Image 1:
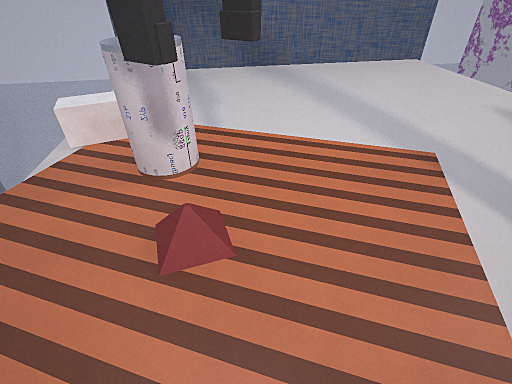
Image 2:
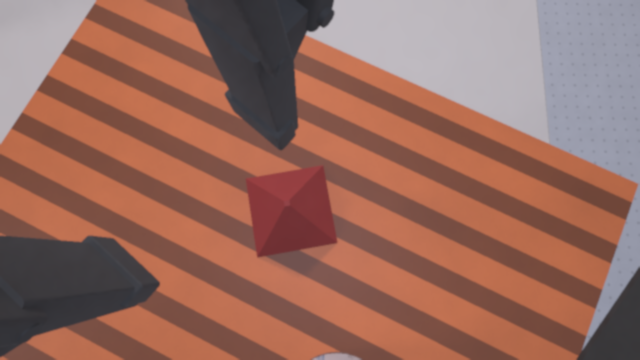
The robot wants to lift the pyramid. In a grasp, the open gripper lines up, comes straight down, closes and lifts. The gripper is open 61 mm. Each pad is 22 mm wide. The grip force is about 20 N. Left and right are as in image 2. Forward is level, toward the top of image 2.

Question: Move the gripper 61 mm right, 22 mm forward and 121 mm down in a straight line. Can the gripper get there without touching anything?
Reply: No.
